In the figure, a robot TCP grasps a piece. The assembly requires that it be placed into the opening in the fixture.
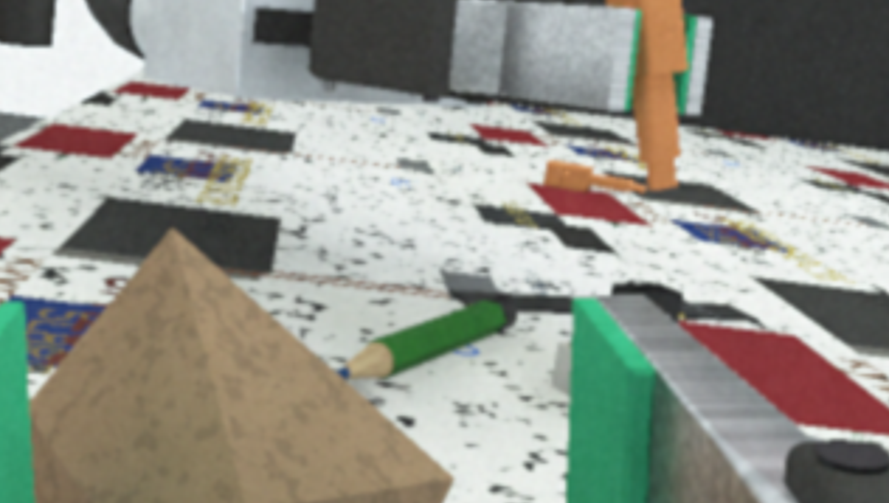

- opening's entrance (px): [648, 288]
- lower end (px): [663, 188]
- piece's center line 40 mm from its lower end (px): [645, 24]
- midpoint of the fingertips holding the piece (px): [661, 63]
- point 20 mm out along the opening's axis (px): [662, 208]
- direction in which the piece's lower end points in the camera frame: [0.12, 0.99, 0.05]
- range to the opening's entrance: 29.9 cm
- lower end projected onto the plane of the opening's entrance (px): [646, 284]
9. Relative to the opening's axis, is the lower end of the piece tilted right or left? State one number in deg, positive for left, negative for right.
-16
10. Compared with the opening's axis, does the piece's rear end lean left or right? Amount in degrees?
left, 16 degrees
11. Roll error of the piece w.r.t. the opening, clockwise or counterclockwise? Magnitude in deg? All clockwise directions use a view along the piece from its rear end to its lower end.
Unclear from this view: somewhere between 24 degrees clockwise and 10 degrees counterclockwise. A closer look or another angle would help.
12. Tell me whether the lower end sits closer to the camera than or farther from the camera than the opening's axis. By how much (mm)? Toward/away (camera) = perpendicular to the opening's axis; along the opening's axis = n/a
Hard to tell from this view: probably between 3.0 mm closer and 11.0 mm farther. I'd look again from closer, or from another side.
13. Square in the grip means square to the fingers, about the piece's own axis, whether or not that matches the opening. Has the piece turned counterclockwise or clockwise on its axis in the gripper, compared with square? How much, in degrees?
Hard to tell from this view: probably between 26 degrees clockwise and 8 degrees counterclockwise. A closer look or another angle would help.
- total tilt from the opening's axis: 16 degrees
